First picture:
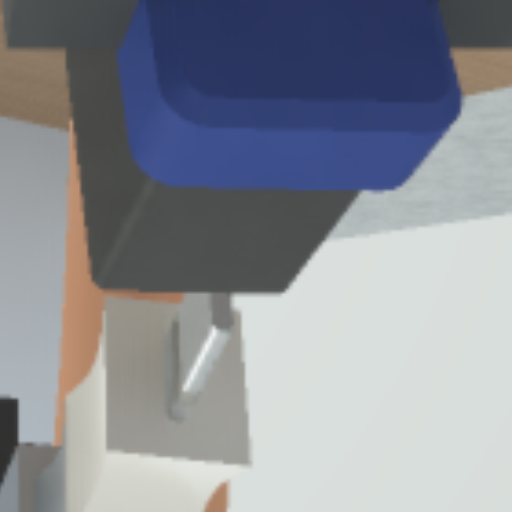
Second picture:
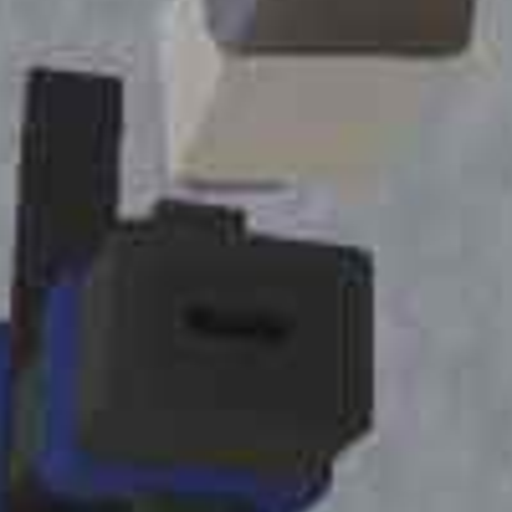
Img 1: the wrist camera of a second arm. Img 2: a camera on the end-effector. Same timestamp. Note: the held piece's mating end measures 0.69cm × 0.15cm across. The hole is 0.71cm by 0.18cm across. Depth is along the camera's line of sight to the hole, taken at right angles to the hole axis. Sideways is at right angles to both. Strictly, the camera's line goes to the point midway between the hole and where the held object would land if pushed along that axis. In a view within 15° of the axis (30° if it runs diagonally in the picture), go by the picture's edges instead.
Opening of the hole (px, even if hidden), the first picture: (172, 164)
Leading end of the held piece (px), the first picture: (220, 286)
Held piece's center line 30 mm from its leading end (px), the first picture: (136, 458)
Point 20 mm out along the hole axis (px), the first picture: (104, 292)
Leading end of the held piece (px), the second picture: (231, 181)
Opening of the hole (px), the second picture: (243, 322)
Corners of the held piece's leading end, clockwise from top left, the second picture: (176, 169), (284, 170), (286, 193), (178, 193)
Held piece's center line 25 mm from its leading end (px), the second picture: (302, 22)
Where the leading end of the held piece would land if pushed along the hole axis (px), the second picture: (195, 232)
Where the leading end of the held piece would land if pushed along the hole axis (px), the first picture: (269, 214)

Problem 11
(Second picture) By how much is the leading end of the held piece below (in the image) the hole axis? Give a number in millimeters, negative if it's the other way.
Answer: -6.0

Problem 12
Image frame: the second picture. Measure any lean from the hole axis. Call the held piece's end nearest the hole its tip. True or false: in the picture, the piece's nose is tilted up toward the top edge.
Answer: False

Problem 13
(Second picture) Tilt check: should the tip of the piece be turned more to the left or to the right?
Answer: left

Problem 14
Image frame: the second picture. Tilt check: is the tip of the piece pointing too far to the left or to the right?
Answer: right

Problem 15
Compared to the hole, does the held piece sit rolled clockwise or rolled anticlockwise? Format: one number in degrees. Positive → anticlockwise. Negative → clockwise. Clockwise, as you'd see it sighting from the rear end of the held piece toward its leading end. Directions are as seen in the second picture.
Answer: 6

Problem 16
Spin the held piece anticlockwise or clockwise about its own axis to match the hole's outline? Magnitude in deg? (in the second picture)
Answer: Clockwise, 6 degrees

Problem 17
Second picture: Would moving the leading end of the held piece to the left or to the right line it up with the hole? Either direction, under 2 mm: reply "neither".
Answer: Right

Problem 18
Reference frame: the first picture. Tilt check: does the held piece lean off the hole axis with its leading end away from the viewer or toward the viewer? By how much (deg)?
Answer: Away, 2 degrees
